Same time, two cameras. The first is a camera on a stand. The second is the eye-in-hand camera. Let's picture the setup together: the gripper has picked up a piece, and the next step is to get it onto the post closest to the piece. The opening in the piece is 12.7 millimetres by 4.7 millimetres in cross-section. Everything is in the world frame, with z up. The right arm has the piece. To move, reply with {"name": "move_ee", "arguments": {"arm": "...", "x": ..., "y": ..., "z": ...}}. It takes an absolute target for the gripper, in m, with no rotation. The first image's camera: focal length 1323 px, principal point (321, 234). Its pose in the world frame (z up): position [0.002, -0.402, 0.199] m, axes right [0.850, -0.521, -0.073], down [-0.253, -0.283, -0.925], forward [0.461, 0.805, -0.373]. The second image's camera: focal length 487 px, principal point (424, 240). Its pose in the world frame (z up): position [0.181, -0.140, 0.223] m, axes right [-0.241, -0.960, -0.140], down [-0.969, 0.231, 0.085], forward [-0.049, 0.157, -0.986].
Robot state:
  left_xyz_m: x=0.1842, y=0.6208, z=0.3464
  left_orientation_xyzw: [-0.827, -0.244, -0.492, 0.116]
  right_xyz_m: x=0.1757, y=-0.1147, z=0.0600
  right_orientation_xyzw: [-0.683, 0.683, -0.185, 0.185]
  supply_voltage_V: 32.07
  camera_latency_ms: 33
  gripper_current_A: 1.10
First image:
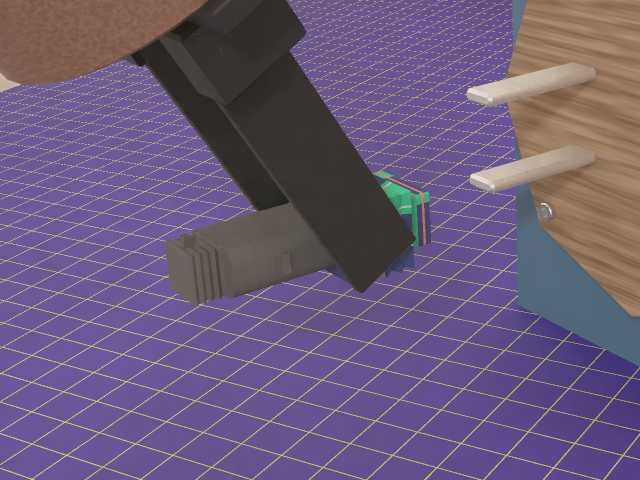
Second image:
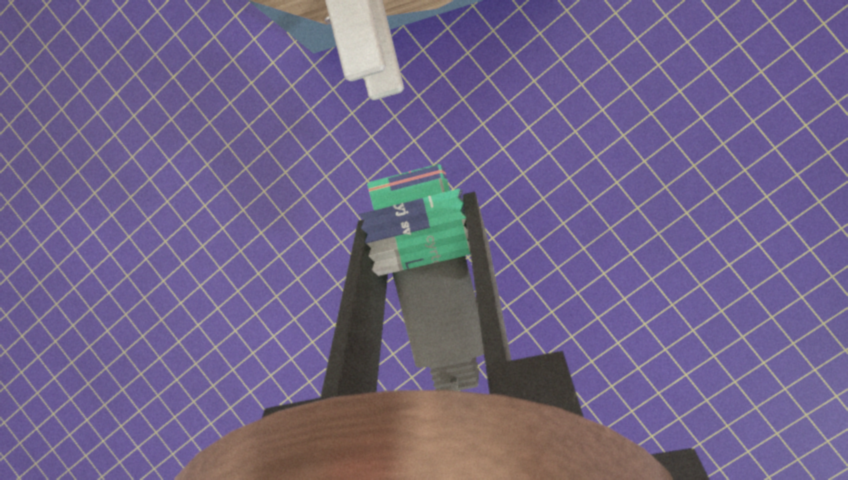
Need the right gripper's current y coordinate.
-0.1147 m
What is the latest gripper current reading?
1.10 A
